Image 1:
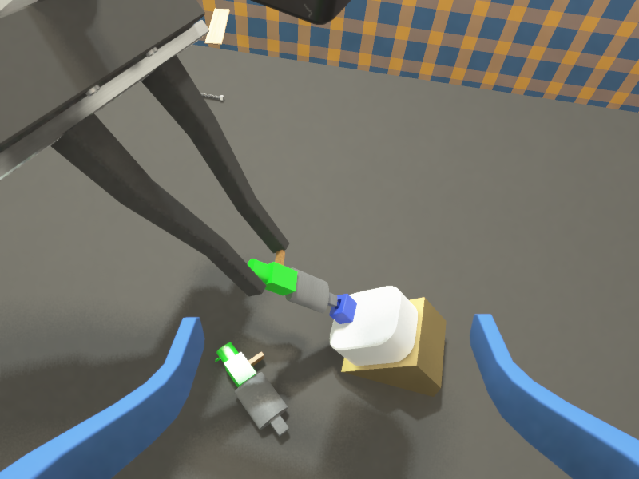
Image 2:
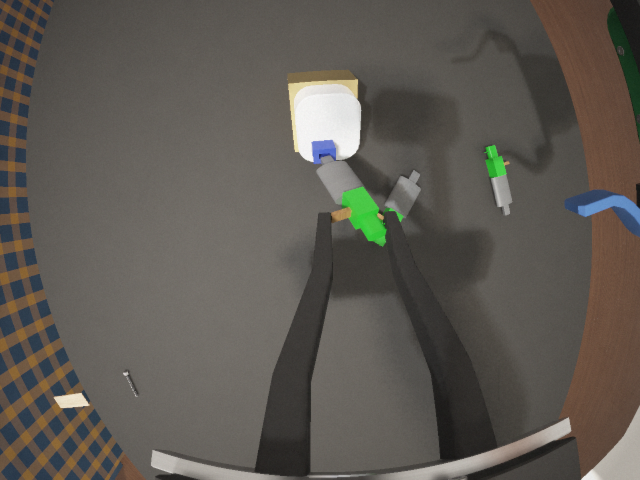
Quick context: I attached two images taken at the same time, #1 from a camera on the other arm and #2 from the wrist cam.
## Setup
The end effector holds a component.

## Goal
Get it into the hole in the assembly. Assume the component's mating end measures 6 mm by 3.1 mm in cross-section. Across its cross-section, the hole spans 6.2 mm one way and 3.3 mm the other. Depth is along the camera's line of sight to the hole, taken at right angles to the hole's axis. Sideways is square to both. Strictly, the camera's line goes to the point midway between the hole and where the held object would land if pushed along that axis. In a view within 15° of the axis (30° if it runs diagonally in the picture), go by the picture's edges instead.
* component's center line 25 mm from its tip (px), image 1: (300, 287)
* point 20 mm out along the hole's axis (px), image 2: (330, 177)
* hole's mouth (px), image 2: (324, 156)
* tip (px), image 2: (325, 158)

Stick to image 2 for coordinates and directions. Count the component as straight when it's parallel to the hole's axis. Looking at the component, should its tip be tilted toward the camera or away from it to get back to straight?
away

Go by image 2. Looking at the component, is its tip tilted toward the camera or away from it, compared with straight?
toward
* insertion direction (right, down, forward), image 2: [-0.13, -0.75, 0.64]
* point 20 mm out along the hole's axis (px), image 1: (315, 283)
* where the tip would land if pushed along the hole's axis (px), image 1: (338, 303)
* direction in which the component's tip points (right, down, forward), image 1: [0.73, 0.36, 0.59]
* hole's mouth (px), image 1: (338, 304)

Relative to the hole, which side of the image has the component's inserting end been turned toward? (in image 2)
Left
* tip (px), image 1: (335, 301)
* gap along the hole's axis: 2.4 mm
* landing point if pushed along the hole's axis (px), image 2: (324, 156)
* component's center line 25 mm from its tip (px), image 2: (345, 187)

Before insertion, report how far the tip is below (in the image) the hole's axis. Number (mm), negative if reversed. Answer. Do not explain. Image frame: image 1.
0.0

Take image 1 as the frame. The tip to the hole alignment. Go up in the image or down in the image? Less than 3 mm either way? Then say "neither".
neither
